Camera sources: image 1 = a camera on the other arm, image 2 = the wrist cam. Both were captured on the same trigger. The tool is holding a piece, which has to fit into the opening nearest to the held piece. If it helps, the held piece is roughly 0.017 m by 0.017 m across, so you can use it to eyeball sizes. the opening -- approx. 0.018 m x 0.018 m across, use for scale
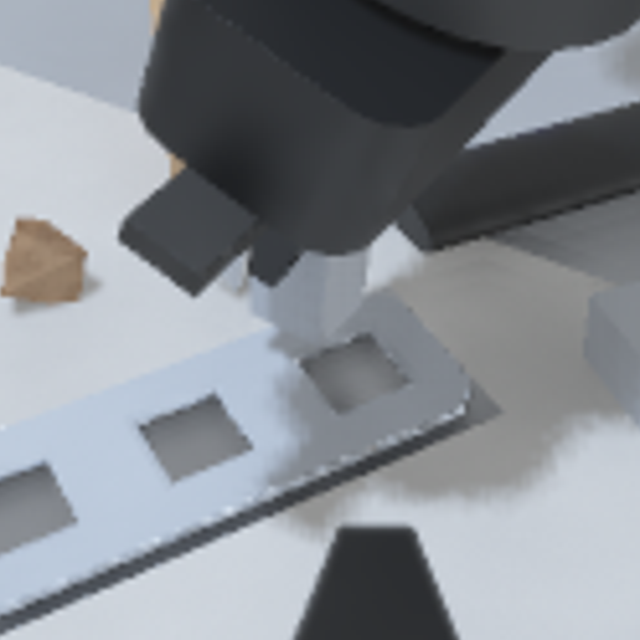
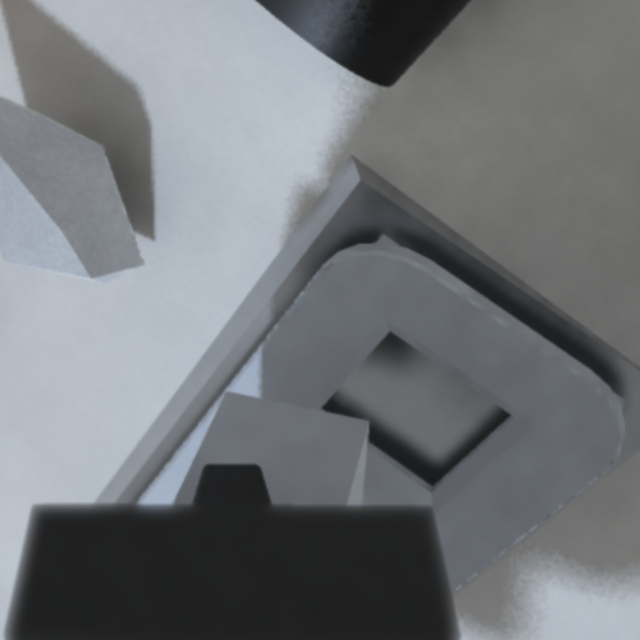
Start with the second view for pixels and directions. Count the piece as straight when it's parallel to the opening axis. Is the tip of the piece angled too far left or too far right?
Too far left
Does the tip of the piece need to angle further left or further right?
Further right
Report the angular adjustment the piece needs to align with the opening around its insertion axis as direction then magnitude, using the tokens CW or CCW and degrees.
CW 28
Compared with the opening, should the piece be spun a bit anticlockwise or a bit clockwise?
clockwise
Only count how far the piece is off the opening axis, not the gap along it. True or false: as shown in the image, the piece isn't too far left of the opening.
False
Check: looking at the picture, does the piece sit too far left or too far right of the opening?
Too far left
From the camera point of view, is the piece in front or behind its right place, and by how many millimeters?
Behind, 2.5 mm
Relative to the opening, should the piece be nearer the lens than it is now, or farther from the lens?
Nearer
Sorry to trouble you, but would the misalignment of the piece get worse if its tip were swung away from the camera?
Yes
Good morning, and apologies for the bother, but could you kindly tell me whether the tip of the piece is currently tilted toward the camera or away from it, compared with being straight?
Away
